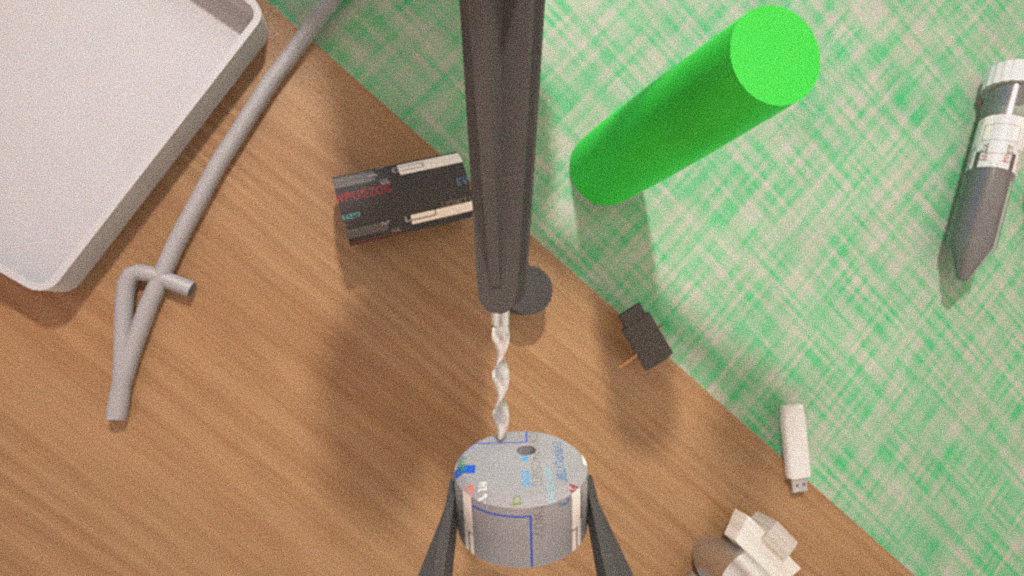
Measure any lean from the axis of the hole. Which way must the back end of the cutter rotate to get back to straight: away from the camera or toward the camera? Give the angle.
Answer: Away from the camera, 4°
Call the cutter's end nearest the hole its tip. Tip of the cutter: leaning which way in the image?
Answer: Left
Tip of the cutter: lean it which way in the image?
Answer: Right
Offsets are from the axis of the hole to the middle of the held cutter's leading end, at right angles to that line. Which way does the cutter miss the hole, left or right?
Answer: left
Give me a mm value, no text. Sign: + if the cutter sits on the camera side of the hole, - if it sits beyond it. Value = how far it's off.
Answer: -6.4
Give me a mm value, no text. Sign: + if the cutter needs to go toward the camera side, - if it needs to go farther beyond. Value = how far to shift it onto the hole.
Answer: 6.4
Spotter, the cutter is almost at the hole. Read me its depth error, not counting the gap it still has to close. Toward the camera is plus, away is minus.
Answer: -6.4 mm
